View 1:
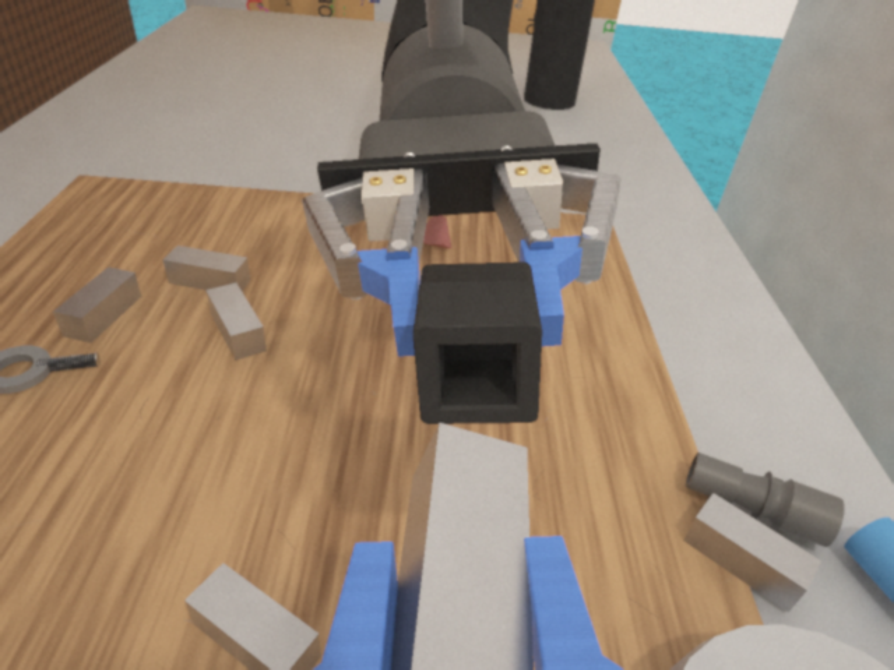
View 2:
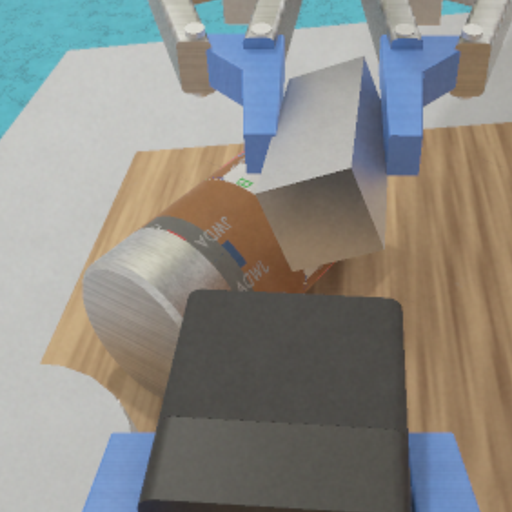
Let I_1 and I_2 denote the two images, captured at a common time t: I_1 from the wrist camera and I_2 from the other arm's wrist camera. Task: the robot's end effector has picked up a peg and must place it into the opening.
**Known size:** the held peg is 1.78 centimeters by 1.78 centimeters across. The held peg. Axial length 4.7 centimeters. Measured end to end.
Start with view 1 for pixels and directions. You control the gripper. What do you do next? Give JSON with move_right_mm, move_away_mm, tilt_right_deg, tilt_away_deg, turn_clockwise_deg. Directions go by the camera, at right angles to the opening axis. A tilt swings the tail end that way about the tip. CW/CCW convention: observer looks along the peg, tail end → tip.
{"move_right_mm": 2.3, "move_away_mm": 1.4, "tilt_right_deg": 3, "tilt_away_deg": -6, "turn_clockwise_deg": -21}
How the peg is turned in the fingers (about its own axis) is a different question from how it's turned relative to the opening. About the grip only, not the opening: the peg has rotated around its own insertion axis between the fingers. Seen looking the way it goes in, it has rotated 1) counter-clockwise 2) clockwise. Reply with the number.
2
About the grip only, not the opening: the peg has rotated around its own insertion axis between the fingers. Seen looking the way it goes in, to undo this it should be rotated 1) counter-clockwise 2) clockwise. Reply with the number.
1
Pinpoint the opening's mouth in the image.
(478, 377)
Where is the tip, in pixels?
(467, 462)
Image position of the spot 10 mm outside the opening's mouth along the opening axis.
(478, 404)
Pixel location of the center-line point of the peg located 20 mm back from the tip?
(462, 553)
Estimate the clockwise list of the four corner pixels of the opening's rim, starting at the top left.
(437, 347), (517, 345), (516, 406), (441, 407)
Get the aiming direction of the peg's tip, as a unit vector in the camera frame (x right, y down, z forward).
[0.07, -0.64, 0.77]
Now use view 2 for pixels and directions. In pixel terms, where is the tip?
(320, 221)
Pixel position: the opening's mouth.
(295, 362)
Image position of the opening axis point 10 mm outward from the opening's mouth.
(299, 311)
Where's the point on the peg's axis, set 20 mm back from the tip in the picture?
(329, 163)
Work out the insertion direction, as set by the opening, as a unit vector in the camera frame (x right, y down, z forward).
[-0.07, 0.57, -0.82]
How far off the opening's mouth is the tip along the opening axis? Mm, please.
29.7 mm
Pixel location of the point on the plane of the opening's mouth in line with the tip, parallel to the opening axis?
(310, 356)
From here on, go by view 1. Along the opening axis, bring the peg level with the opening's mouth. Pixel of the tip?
(468, 373)
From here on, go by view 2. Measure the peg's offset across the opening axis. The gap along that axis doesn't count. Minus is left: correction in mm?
-2.2 mm
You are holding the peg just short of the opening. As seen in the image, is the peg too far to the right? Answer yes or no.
Yes
